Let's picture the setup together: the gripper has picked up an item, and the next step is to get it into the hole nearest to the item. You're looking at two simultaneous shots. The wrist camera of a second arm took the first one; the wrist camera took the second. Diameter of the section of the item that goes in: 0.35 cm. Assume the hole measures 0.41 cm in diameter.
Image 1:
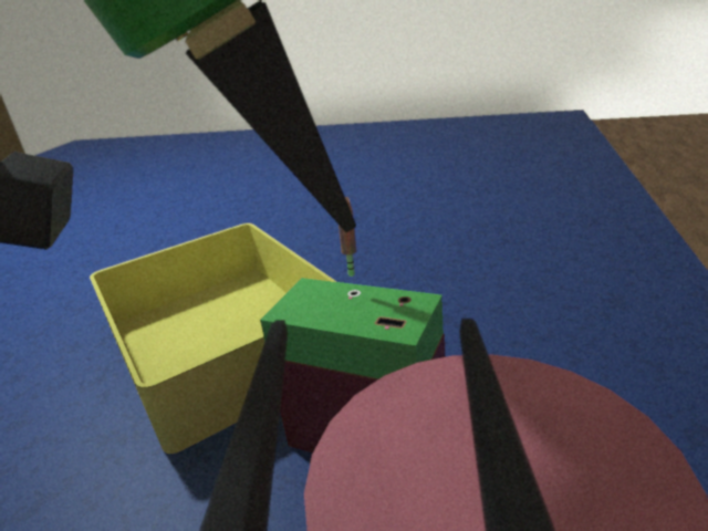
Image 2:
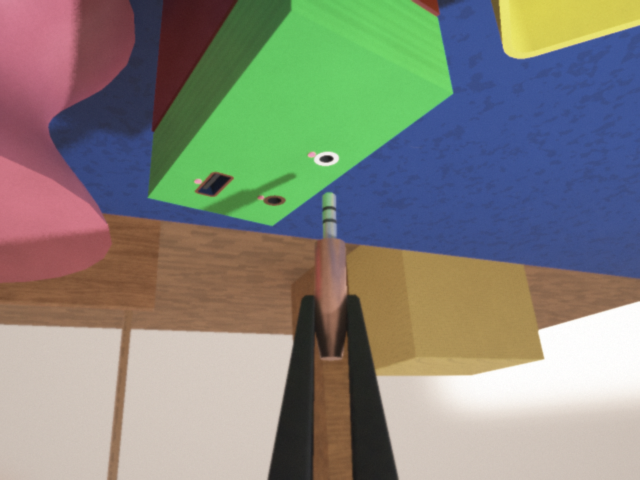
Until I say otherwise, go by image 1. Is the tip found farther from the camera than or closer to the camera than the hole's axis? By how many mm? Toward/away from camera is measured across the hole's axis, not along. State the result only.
0.0 mm
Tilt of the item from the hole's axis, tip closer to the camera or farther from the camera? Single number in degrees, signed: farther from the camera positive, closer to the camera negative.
3
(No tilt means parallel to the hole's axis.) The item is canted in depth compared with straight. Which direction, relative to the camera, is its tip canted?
Away from the camera
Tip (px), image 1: (351, 275)
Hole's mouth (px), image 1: (354, 293)
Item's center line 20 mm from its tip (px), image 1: (348, 240)
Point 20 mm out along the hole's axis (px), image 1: (349, 259)
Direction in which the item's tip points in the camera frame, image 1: [0.08, 0.86, 0.50]
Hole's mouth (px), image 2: (326, 158)
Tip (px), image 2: (329, 194)
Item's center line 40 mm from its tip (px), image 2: (331, 347)
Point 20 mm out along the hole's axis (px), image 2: (331, 225)
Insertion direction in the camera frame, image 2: [-0.06, -0.92, 0.39]
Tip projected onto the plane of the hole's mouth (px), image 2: (326, 158)
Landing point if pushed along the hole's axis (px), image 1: (354, 293)
